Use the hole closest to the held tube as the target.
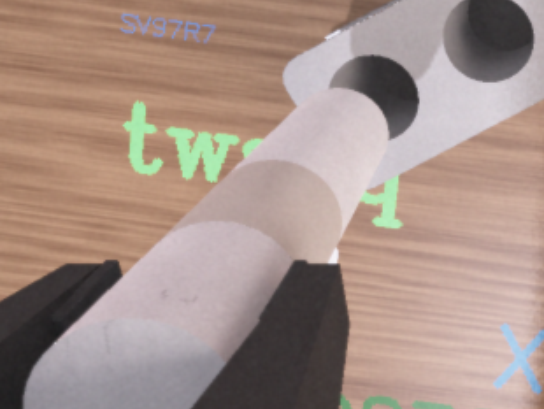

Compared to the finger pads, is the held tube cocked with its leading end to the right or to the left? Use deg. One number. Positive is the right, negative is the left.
-8
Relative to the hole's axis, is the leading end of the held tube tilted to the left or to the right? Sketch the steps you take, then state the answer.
Leading end at x=340, y=133
50 mm back along its center line: x=294, y=194
If it were straight, that would be at x=276, y=193
The difference has a component of 17.6 px to the right
At about 4.39 px/mm, that's 17.6 / 4.39 = 4.0 mm
Its rear end leans asin(4.0 / 50) = 5° that way, so its leading end points to the left
So: left
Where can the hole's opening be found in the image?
x=373, y=99
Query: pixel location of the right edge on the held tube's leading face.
x=384, y=131
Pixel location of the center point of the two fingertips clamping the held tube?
x=214, y=289
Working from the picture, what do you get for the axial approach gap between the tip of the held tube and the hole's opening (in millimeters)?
41.4
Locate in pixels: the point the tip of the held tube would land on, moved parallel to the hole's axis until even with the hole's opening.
x=376, y=99
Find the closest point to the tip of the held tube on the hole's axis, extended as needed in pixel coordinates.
x=337, y=133
